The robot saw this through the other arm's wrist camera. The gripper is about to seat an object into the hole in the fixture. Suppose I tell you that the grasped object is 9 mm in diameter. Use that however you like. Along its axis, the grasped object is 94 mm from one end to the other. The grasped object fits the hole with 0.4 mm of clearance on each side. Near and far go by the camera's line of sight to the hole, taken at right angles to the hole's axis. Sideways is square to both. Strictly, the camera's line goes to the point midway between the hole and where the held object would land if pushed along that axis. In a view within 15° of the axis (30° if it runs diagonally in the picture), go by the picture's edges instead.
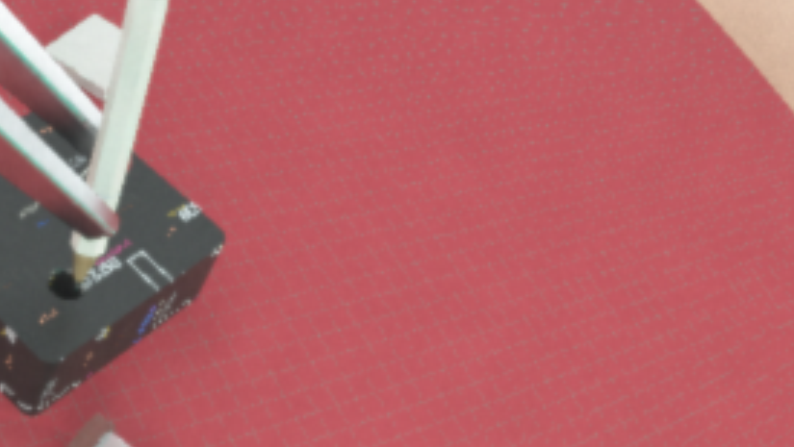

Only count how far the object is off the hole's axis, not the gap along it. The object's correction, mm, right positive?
-2.9 mm
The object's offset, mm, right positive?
2.9 mm
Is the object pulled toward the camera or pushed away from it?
pulled
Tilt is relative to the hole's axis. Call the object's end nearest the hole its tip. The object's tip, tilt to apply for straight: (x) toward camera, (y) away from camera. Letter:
y
